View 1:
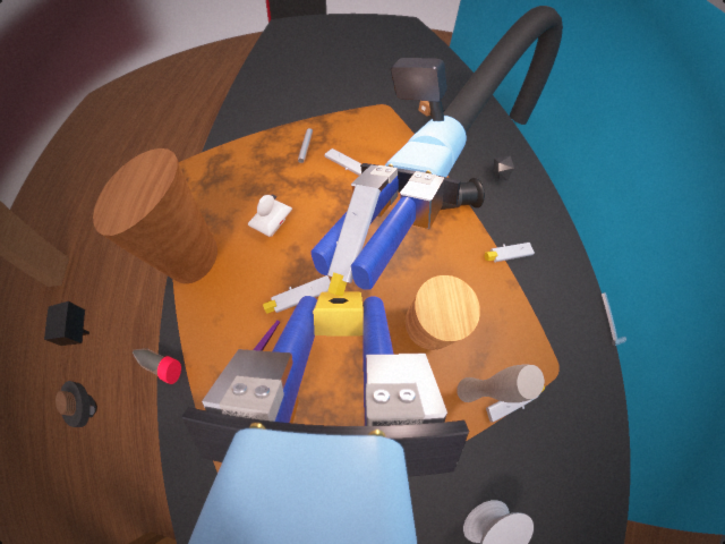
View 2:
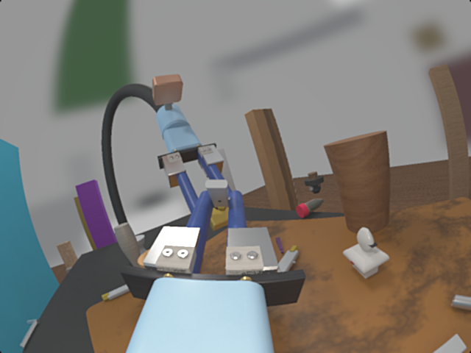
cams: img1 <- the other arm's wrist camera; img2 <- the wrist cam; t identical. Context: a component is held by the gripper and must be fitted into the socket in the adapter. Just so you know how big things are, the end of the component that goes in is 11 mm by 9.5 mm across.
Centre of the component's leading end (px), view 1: (335, 293)
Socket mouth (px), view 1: (338, 300)
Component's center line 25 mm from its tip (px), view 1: (347, 254)
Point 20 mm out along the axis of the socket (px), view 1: (338, 267)
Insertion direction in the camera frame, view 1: [-0.01, 0.98, 0.20]
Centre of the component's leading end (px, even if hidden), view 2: (222, 206)
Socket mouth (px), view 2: (217, 205)
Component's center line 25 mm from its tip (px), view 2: (220, 200)
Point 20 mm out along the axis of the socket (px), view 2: (220, 195)
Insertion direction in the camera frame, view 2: [-0.20, 0.62, 0.76]
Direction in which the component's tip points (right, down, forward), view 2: [-0.01, 0.40, 0.92]
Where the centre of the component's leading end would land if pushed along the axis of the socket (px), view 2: (221, 208)
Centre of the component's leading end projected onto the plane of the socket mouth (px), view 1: (335, 298)
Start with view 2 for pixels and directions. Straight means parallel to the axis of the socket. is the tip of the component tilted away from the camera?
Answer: yes
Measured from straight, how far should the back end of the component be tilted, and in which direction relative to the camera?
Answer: 18°, away from the camera
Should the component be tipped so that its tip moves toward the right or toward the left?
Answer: Its tip should move toward the left.
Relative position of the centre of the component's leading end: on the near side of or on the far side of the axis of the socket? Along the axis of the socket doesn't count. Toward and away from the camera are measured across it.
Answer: Near side
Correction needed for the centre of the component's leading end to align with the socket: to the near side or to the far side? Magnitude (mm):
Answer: 2.4 mm to the far side
